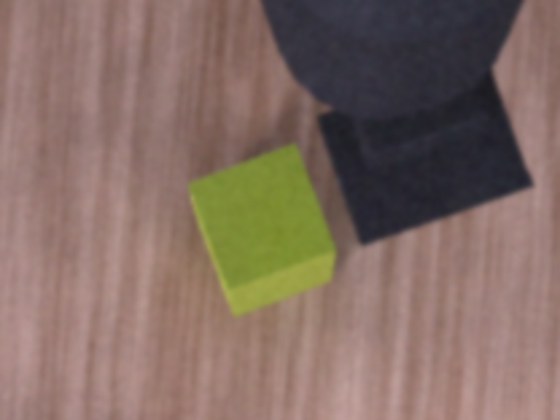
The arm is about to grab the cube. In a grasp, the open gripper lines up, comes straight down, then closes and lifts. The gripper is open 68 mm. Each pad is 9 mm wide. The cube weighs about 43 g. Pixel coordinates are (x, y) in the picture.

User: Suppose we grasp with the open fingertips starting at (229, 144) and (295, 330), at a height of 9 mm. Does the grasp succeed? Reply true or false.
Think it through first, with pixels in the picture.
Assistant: Way in: clear.
The fingers overlap it by 27 mm from their tips.
Width at the pads: 36 mm
Once gripped, the pads press on it head-on.
Weight: about 43 g
Center of mass: (262, 234), 1 mm horizontally from the middle of where it's gripped
The pads can hold that.
Answer: true
